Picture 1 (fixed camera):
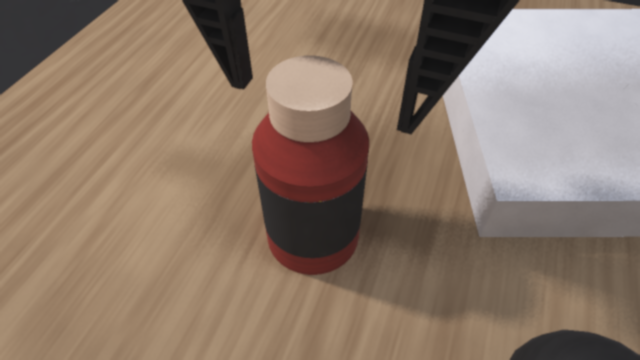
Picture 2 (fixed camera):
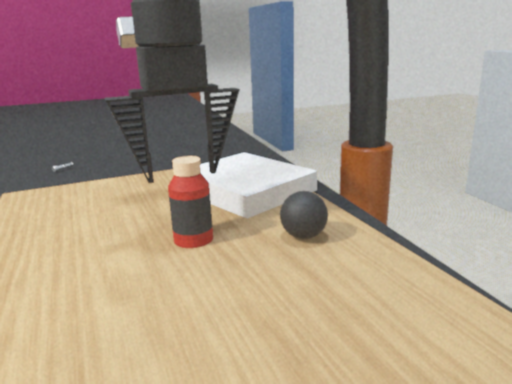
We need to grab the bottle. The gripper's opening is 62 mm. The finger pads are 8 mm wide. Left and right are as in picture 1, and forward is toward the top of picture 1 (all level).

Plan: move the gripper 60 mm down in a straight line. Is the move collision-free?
Yes
